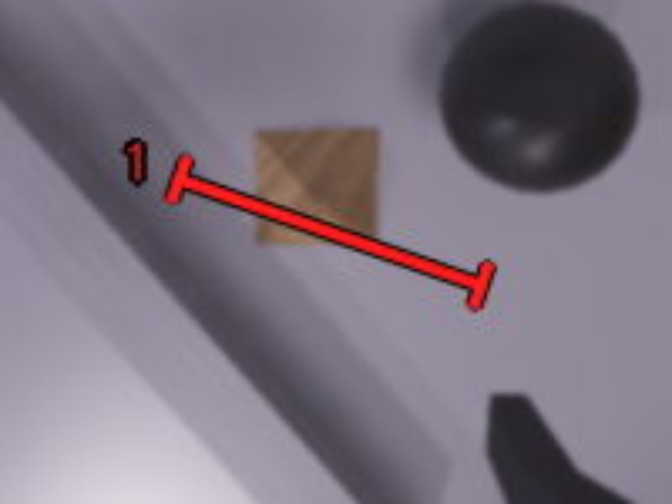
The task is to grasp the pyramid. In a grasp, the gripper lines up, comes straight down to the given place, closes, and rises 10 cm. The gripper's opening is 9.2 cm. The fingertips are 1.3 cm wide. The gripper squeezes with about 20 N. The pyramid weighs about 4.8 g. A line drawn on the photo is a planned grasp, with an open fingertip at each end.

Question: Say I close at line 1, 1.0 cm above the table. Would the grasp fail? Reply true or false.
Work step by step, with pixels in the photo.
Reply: Open fingertips: (179, 179) and (481, 285)
Way in: clear.
The fingers overlap it by 0.6 cm from their tips.
They meet a corner or a slope.
That's too steep for friction to hold.
Answer: true
